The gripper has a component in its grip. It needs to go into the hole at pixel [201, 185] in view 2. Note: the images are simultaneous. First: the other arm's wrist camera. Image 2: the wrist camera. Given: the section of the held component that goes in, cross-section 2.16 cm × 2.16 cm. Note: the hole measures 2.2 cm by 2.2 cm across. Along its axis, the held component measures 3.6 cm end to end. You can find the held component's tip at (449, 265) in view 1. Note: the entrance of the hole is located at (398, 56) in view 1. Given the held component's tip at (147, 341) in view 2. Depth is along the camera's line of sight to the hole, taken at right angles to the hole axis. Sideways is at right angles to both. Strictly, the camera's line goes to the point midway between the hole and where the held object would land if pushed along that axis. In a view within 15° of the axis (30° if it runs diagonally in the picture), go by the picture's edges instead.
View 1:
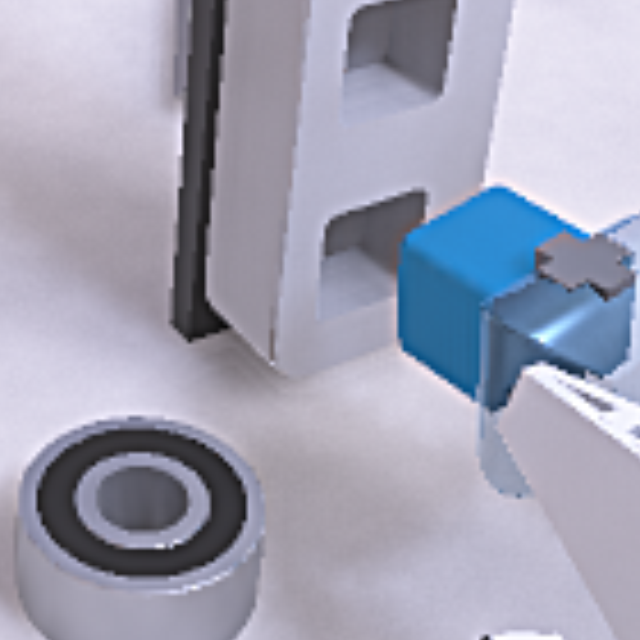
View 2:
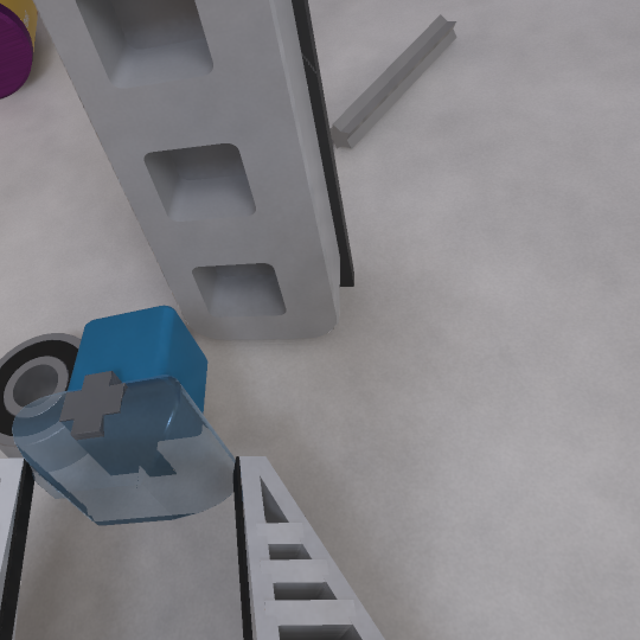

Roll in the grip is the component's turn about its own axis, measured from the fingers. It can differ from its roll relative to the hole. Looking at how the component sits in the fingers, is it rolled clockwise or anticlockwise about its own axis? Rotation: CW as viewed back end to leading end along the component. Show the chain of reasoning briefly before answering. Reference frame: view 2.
Across its leading end, its midline runs from (107, 349) to (190, 333)
Square in the fingers, that would run from (101, 337) to (194, 345)
So it's rolled about 24° anticlockwise
=> anticlockwise
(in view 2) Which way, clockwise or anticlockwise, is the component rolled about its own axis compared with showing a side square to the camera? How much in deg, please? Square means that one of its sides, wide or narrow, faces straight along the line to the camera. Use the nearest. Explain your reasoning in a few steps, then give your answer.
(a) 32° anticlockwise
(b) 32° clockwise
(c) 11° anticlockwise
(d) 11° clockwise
Across its leading end, its midline runs from (107, 349) to (190, 333)
Square to the camera, that would run from (101, 333) to (193, 349)
So it's rolled about 32° anticlockwise
=> a
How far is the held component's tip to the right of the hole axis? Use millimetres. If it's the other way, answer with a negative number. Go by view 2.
-3.2
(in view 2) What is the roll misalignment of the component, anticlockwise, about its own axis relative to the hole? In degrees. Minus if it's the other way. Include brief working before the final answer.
Across its leading end, its midline runs from (107, 349) to (190, 333)
Matched to the hole, that would run from (104, 345) to (192, 337)
So it's rolled about 7° anticlockwise
=> 7
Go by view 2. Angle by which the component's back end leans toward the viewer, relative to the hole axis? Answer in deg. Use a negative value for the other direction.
4
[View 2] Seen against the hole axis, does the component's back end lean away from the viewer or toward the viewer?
toward
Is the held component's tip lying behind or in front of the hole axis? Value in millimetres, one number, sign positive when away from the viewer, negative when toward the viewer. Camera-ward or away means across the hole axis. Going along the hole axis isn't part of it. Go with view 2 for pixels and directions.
21.1
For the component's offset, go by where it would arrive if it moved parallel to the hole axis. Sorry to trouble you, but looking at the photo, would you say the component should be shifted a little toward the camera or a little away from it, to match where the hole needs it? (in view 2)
toward
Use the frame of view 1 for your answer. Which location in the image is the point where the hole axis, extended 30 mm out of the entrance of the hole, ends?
(528, 144)
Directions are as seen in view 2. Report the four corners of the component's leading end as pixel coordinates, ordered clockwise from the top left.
(84, 321), (170, 303), (208, 360), (127, 374)
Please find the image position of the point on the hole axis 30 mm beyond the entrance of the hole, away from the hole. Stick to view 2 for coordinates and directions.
(176, 288)
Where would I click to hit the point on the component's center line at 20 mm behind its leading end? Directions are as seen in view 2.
(133, 423)
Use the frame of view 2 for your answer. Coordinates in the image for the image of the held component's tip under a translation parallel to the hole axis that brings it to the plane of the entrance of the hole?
(173, 240)
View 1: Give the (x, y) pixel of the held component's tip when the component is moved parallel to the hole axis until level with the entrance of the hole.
(326, 167)
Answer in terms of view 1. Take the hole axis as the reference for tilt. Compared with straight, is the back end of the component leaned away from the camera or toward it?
Away from the camera
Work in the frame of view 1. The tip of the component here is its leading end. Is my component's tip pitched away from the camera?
No.
